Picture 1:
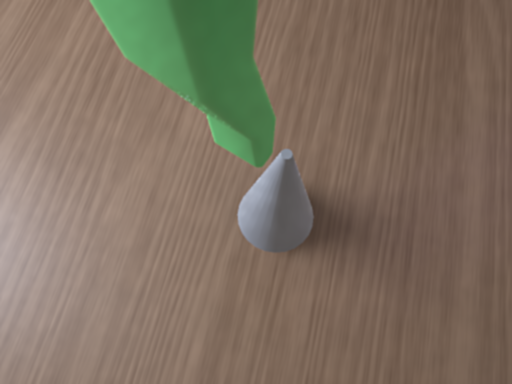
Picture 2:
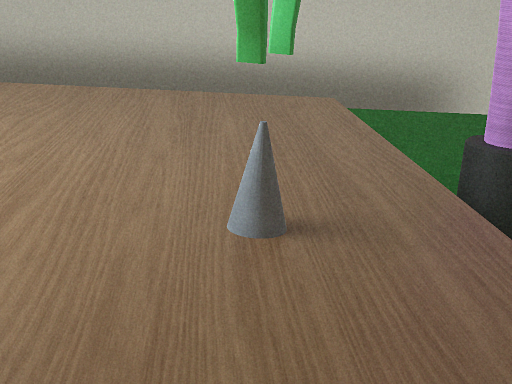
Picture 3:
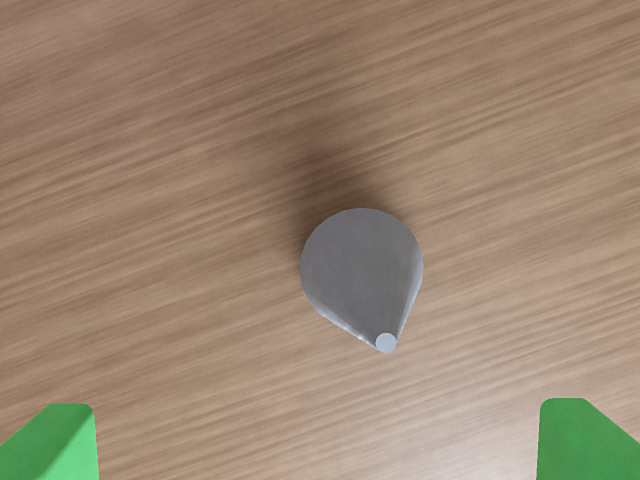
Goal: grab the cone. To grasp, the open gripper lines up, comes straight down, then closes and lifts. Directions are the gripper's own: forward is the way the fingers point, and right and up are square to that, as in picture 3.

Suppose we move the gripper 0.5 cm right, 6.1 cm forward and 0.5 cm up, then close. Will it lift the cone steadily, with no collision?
Yes

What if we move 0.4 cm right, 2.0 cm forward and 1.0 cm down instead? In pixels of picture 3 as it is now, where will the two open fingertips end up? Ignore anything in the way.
(159, 449) and (519, 445)
